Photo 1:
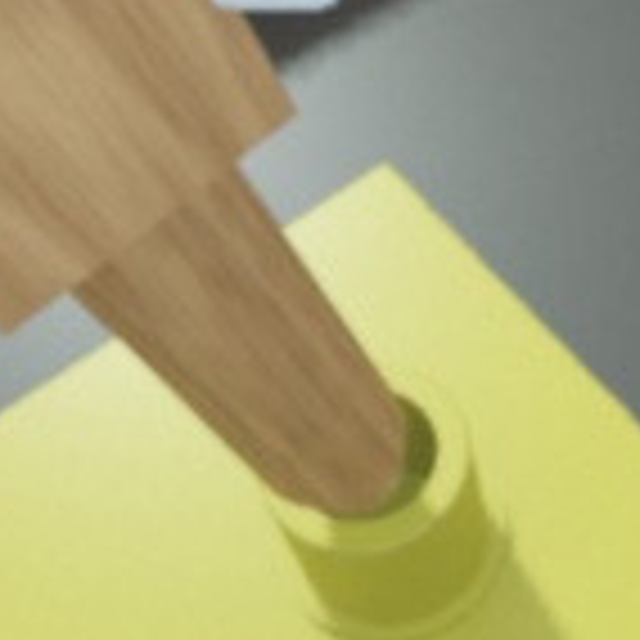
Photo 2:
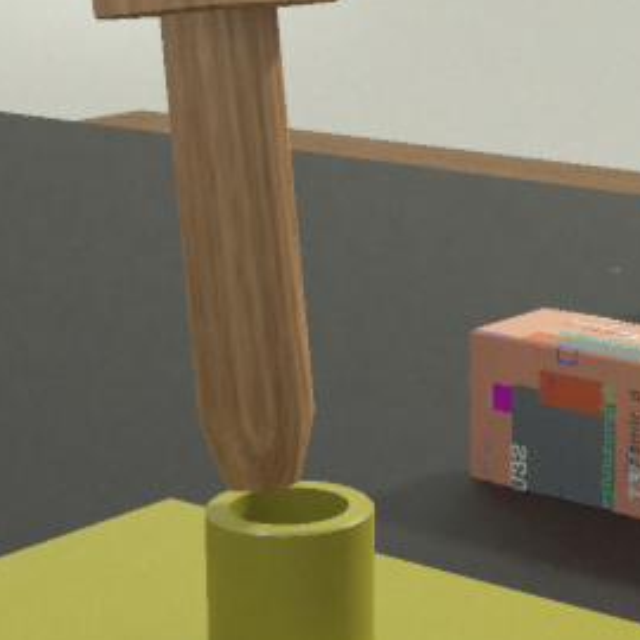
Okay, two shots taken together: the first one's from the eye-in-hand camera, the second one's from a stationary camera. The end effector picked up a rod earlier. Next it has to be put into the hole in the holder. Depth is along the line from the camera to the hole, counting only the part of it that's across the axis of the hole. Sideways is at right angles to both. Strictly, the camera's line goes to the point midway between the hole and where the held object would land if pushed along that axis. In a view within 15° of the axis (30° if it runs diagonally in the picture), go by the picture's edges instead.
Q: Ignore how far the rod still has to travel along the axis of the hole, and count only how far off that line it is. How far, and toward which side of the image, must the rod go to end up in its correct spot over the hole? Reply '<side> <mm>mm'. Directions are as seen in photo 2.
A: right 3.4mm
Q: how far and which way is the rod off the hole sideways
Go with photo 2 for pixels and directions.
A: 3.4 mm left
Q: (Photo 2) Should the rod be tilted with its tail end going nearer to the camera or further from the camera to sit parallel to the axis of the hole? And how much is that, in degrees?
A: nearer, 7.1°
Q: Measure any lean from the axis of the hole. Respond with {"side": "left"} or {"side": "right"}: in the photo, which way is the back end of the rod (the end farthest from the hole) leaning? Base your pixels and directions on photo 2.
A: {"side": "left"}
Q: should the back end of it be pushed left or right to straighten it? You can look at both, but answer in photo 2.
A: right
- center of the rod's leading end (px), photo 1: (356, 469)
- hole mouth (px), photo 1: (362, 452)
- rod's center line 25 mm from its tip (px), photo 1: (270, 366)
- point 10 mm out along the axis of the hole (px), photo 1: (346, 410)
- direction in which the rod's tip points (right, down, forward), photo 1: [0.12, 0.39, 0.91]
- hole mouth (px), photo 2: (289, 505)
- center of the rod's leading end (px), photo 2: (263, 484)
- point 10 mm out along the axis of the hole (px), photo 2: (288, 433)
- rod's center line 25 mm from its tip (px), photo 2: (245, 298)
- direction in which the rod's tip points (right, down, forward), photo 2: [0.08, 0.99, 0.10]
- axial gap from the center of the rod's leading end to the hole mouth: 3.3 mm
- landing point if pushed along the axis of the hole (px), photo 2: (263, 507)
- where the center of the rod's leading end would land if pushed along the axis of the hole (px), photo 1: (362, 482)
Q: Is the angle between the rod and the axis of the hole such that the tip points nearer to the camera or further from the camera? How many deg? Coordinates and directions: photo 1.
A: further, 0.1°
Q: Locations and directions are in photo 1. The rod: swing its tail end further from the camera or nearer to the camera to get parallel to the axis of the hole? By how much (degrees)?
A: further, 0.1°
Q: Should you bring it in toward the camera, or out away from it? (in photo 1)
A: Out away from it
